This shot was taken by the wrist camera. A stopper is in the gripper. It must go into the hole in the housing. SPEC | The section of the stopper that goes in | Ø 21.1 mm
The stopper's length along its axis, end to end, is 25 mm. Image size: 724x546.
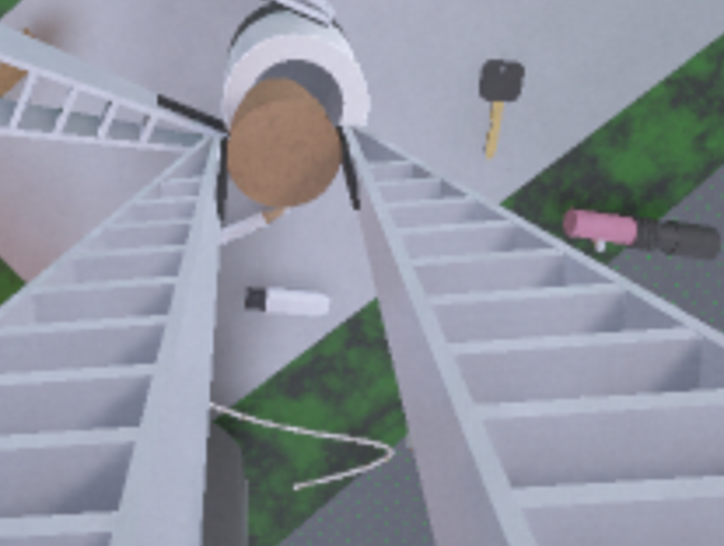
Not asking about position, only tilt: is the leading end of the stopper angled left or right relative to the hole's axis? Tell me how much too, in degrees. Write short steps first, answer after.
Leading end at [276, 115]
20 mm back along its center line: [282, 147]
If it were straight, that would be at [278, 147]
The difference has a component of 3.6 px right
At about 5.01 px/mm, that's 3.6 / 5.01 = 0.7 mm
Its back end leans asin(0.7 / 20) = 2° that way, so its leading end points left
Answer: Left, 2°
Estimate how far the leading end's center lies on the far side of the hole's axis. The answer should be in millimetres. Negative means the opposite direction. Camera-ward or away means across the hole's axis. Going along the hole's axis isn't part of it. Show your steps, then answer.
Leading end at [276, 115], hole at [295, 106]
Gap along the axis ≈ 1.6 mm
Pushed straight in, it lands at [276, 112]
Its miss has a component of 4.7 px farther from the camera
Scale that way ≈ 4.2 px/mm
Offset = 4.7 / 4.2 = 1.1 mm
Answer: 1.1
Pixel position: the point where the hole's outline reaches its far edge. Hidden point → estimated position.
[299, 150]
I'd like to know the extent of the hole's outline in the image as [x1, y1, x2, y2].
[247, 59, 343, 150]
